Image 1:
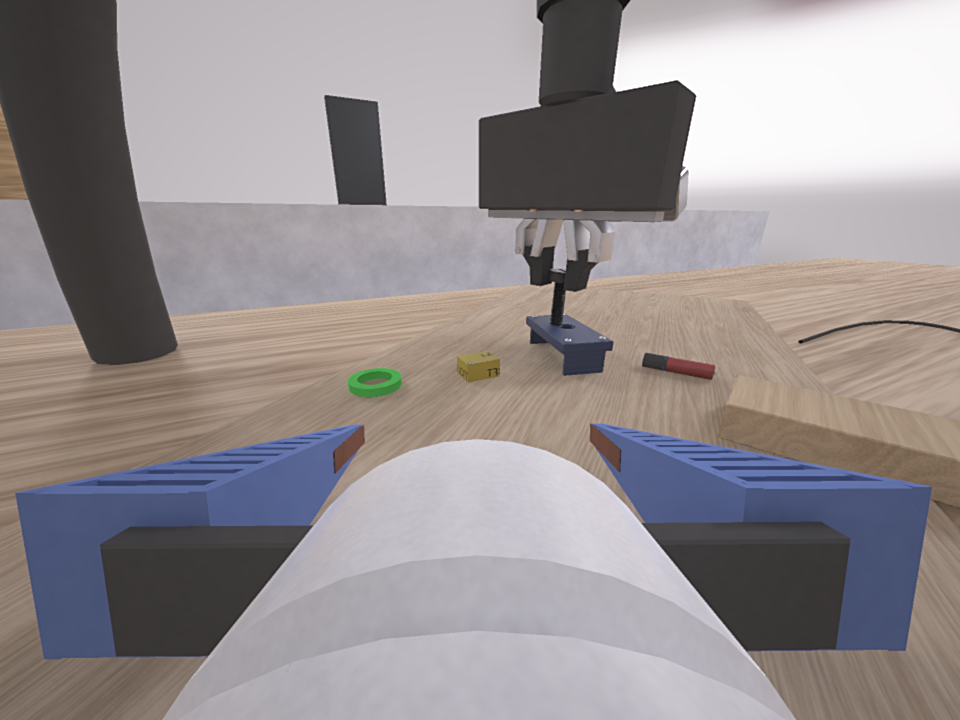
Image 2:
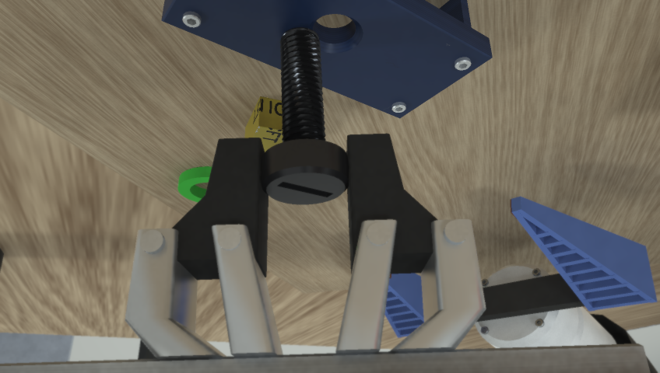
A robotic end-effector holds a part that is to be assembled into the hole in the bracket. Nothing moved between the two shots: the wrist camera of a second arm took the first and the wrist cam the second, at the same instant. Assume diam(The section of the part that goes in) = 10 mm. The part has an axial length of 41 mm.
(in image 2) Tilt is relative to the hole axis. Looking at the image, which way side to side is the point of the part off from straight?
Left

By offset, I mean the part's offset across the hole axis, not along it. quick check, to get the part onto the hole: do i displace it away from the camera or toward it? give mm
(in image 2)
toward the camera, 2 mm

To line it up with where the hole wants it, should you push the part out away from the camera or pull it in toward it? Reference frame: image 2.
Pull in

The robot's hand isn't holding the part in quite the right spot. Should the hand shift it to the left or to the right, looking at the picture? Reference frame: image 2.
It should shift it to the right.
